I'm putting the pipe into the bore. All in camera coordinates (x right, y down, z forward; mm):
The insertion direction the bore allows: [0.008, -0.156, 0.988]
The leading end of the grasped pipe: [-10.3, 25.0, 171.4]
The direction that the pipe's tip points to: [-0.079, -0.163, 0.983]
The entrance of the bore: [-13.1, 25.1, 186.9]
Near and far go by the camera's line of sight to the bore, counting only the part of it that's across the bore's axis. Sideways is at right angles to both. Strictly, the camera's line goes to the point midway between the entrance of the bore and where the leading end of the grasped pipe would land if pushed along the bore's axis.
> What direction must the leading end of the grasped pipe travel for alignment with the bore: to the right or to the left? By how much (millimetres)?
Left, 2.2 mm

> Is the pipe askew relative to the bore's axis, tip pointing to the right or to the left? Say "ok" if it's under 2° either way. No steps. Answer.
Left

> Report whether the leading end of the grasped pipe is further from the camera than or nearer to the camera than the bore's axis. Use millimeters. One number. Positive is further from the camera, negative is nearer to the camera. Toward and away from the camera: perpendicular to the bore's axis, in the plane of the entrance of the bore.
-3.1
